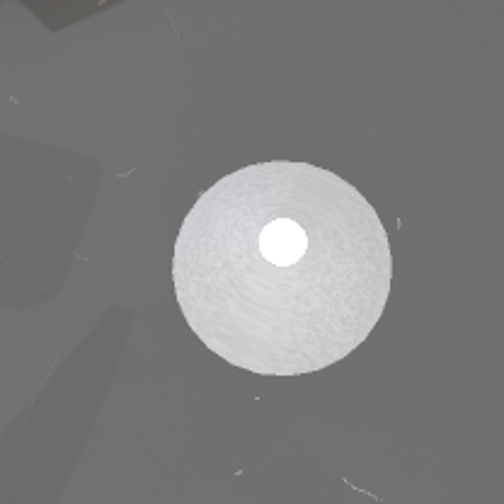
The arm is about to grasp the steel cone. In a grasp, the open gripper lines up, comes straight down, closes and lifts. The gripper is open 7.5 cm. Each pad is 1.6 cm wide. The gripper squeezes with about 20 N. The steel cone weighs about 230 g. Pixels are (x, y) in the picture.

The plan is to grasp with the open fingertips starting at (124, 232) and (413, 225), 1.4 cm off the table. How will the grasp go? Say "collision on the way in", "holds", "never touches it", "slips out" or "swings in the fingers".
slips out
